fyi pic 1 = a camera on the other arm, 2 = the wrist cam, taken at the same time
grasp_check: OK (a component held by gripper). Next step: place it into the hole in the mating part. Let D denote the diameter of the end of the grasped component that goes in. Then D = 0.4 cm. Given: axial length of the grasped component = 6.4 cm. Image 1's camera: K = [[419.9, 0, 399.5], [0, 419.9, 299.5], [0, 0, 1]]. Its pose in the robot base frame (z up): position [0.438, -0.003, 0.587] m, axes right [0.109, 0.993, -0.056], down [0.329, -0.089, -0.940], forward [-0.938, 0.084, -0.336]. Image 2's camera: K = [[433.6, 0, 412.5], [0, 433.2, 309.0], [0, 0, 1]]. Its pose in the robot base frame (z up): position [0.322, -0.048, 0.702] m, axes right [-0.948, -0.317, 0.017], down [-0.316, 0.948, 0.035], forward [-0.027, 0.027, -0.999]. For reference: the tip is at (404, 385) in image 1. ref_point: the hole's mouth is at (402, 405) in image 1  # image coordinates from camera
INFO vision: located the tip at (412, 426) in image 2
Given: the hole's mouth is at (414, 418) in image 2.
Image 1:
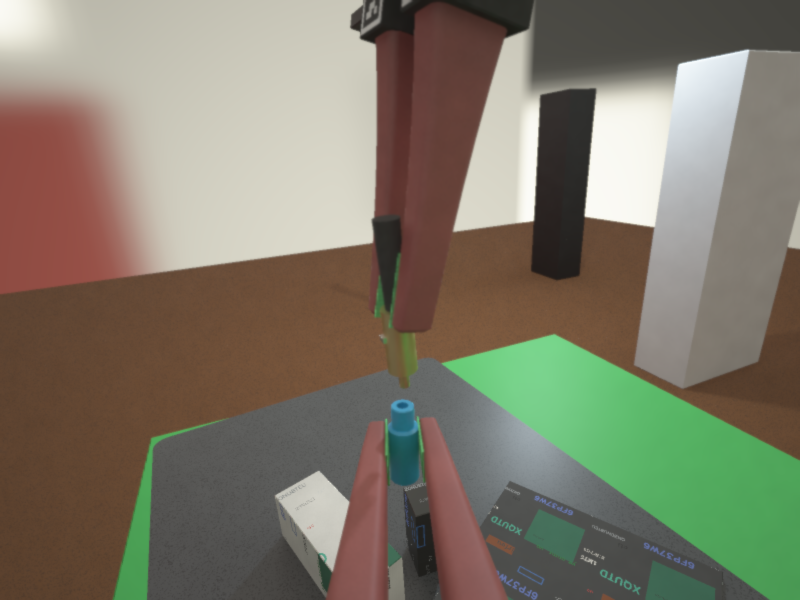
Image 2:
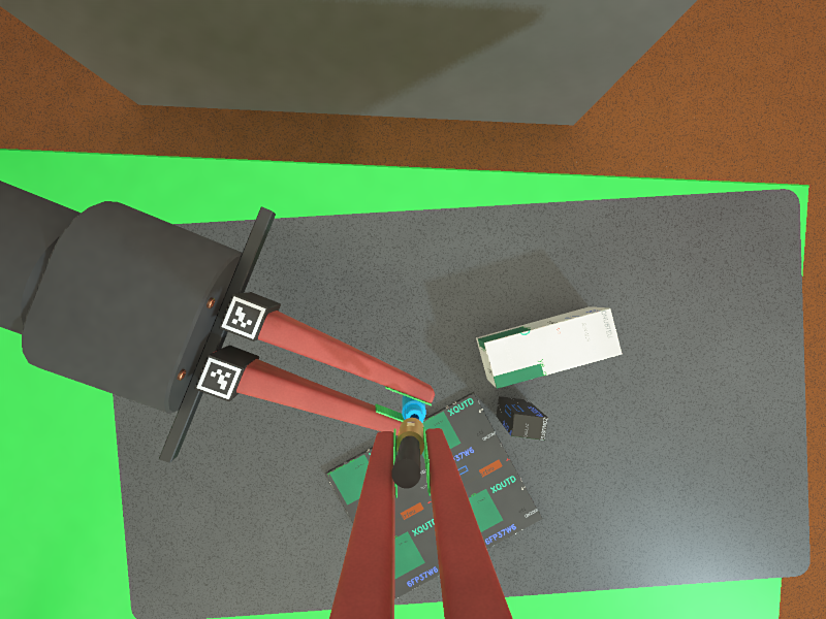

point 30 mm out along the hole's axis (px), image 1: (400, 333)
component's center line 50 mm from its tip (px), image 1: (390, 259)
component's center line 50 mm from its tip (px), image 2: (408, 459)
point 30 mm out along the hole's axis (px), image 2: (416, 441)
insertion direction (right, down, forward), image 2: [-0.03, -0.07, 1.00]
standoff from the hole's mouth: 9.1 mm
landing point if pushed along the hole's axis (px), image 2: (412, 419)
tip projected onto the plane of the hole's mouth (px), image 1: (405, 406)

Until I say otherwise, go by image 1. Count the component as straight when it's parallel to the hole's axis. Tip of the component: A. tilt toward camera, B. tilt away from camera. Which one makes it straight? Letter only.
A

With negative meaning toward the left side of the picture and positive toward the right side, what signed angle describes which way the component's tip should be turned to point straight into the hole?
-4°

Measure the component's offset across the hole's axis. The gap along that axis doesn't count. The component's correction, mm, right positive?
-1.1 mm

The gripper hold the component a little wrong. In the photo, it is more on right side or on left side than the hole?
Right side

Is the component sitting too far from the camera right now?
No
